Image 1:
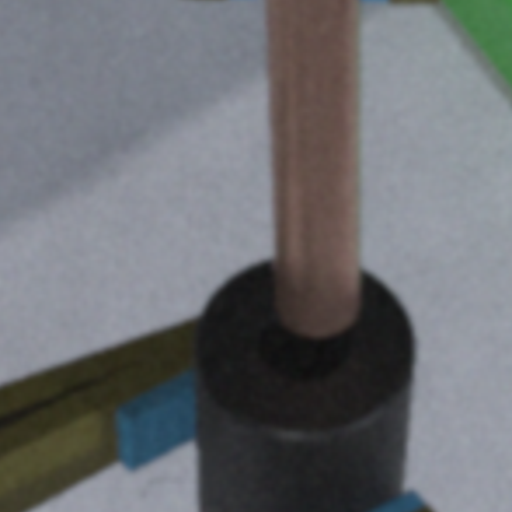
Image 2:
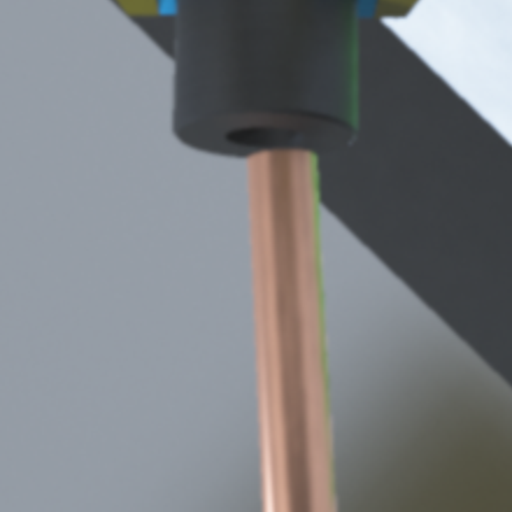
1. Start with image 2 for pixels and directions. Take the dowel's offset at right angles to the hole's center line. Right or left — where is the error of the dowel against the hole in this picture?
Right
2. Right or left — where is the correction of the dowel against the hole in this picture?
Left
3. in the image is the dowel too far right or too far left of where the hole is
too far right
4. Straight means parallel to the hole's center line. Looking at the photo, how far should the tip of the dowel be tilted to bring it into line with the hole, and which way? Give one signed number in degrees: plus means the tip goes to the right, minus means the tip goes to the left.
4°
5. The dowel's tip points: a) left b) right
a
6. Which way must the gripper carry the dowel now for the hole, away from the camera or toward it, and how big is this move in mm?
Toward the camera, 2.1 mm.
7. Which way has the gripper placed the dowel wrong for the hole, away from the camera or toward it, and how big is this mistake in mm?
Away from the camera, 2.1 mm.
